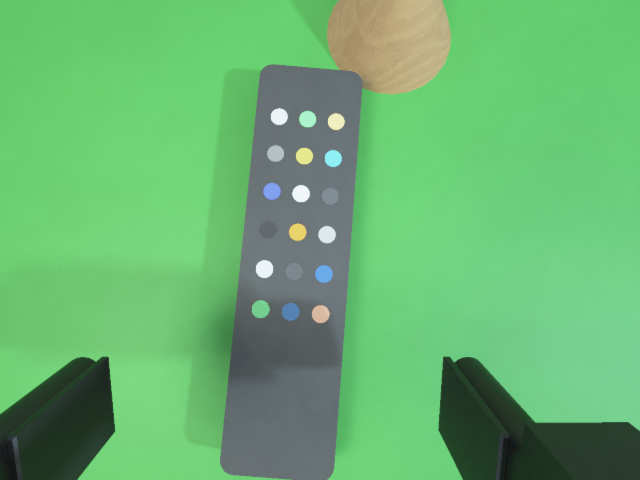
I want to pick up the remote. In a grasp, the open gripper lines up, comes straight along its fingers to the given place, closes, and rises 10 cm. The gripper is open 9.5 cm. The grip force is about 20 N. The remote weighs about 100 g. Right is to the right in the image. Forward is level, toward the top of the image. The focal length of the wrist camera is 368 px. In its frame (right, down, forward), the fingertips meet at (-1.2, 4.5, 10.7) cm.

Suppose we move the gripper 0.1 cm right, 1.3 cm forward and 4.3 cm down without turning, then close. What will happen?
It's held firmly, and lifts cleanly.

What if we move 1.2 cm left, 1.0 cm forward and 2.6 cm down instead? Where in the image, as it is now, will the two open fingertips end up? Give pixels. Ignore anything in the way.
(120, 341) and (383, 341)

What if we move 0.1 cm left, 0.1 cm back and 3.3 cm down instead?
(155, 369) and (407, 369)

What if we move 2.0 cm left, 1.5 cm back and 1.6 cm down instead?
(73, 427) and (363, 426)
